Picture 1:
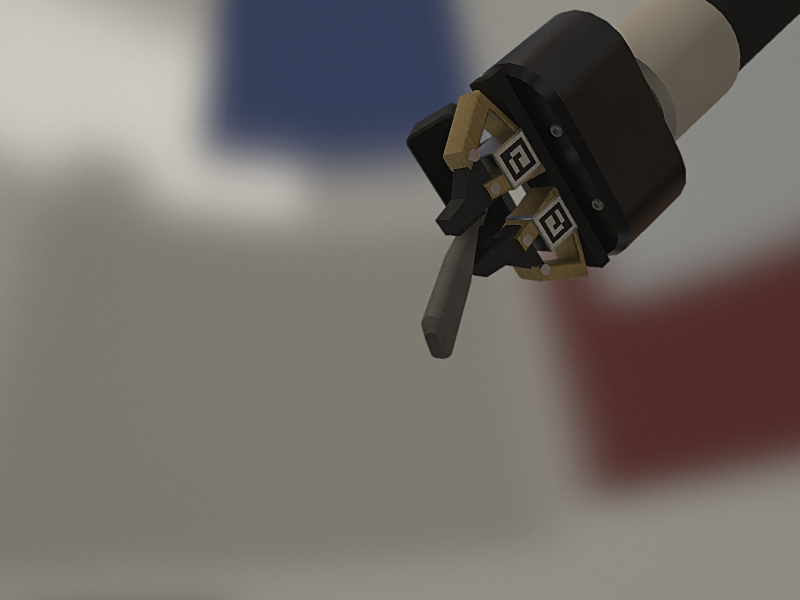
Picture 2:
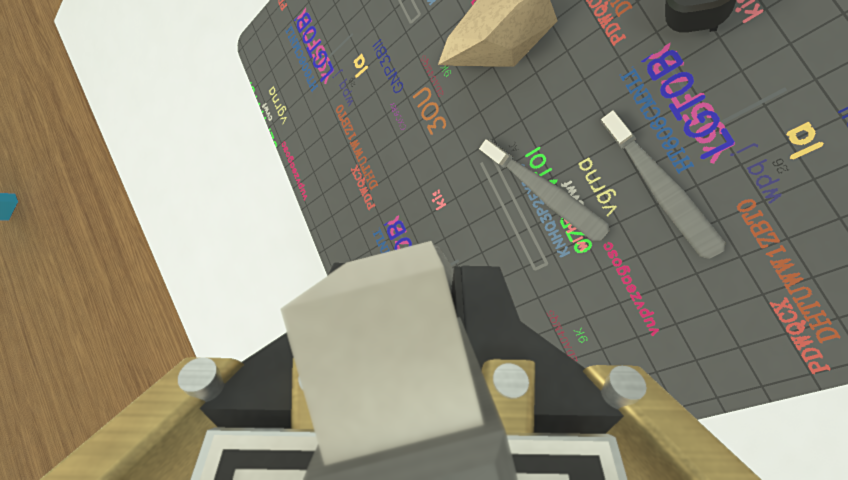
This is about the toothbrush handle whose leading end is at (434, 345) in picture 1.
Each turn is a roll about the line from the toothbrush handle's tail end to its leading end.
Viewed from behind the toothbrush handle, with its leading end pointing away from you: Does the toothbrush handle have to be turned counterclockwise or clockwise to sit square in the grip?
clockwise
